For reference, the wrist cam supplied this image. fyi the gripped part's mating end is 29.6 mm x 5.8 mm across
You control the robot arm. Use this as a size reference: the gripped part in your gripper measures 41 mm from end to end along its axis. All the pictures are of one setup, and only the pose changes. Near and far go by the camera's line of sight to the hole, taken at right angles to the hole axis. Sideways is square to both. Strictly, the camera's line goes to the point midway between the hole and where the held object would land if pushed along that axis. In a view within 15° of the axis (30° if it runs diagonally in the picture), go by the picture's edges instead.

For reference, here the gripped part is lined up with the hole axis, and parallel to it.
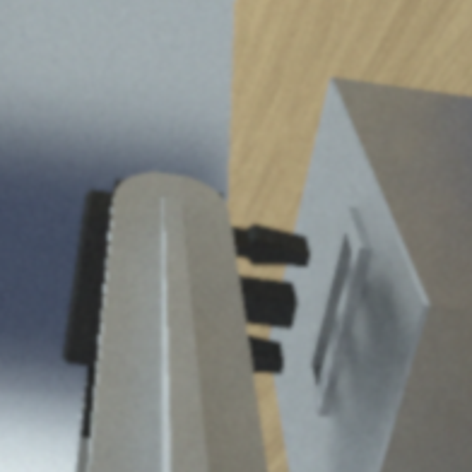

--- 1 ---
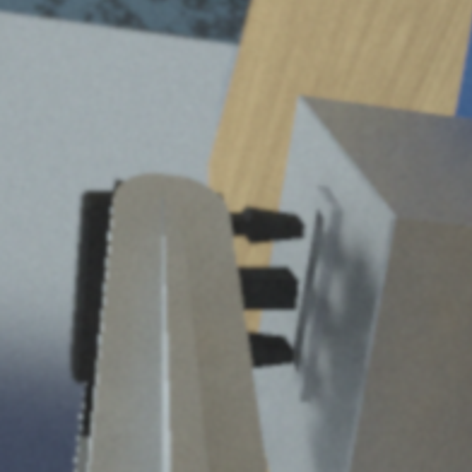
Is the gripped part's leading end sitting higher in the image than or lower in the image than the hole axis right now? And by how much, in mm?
0.0 mm
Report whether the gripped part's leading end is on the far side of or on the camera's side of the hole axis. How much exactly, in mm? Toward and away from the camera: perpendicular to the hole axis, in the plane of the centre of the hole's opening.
0.0 mm
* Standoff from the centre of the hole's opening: 2.5 mm

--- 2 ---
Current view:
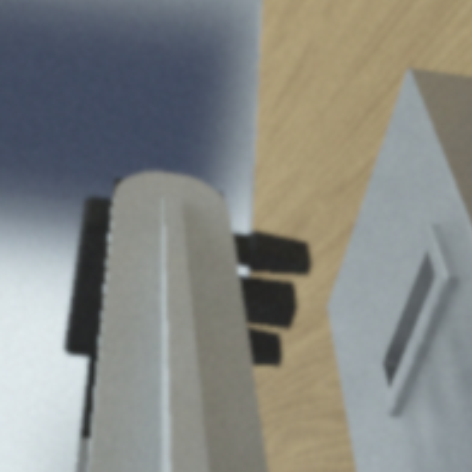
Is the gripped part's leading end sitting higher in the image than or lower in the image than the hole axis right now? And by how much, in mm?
0.1 mm higher
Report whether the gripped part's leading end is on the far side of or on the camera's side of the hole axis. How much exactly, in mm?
0.1 mm to the far side
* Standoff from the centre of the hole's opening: 21.2 mm

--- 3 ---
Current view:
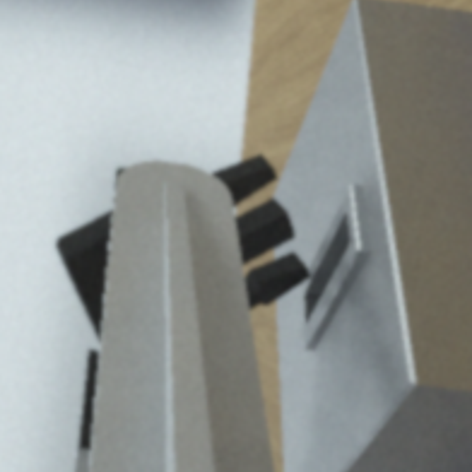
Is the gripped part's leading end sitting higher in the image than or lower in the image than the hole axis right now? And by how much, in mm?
8.7 mm higher
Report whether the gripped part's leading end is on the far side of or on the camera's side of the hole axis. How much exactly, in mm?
4.2 mm to the far side
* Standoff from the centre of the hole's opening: 6.9 mm

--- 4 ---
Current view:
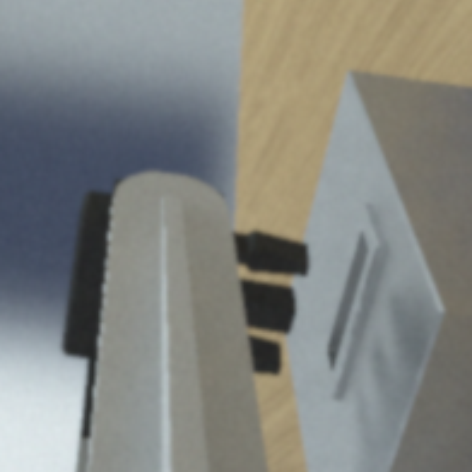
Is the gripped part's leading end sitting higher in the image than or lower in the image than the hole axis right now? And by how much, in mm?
2.8 mm lower
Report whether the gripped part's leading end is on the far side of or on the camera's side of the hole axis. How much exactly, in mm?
7.6 mm to the camera's side
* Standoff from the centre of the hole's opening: 12.0 mm

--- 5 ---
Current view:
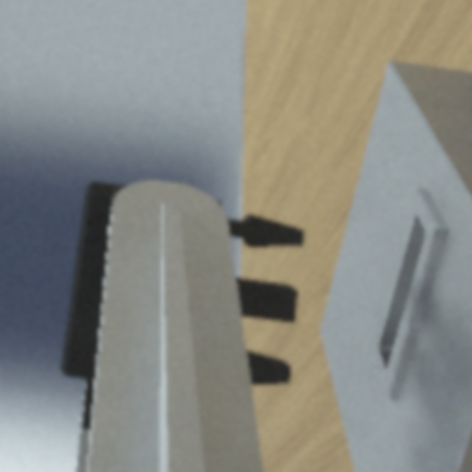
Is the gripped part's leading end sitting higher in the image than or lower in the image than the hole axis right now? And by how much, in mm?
4.2 mm lower
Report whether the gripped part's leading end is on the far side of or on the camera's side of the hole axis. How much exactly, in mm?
3.4 mm to the far side
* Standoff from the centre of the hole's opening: 18.5 mm

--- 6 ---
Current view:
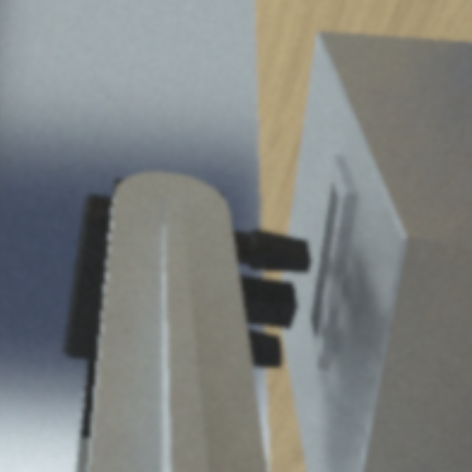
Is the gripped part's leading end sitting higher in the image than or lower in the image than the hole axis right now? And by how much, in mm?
7.9 mm lower
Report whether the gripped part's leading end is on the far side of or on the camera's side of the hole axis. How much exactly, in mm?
5.8 mm to the far side
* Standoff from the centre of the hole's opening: 4.3 mm

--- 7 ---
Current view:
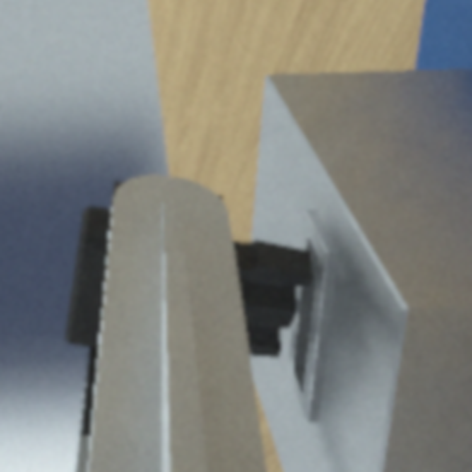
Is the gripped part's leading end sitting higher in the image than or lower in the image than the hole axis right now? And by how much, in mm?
1.9 mm higher
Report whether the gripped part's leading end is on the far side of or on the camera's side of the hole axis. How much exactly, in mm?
1.8 mm to the far side
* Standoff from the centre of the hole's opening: 1.4 mm
